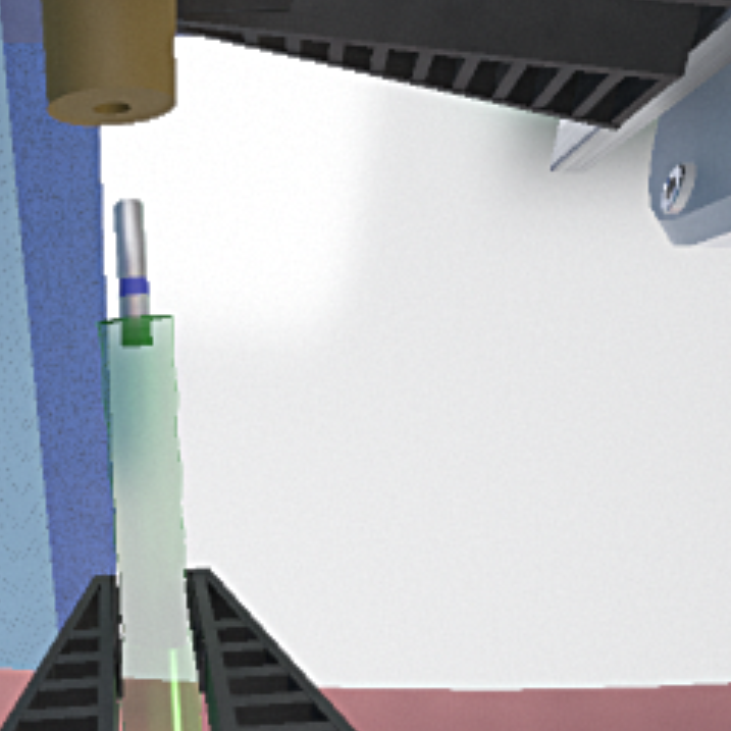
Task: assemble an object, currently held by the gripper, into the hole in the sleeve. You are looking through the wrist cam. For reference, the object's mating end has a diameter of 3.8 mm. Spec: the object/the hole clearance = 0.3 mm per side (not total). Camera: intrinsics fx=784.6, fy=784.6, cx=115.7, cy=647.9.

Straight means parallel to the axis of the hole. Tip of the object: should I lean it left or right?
Right.

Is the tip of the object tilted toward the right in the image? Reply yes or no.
no

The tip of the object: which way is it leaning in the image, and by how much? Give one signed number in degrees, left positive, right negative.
2°

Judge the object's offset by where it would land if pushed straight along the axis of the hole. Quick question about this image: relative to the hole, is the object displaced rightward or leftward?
It's displaced rightward.
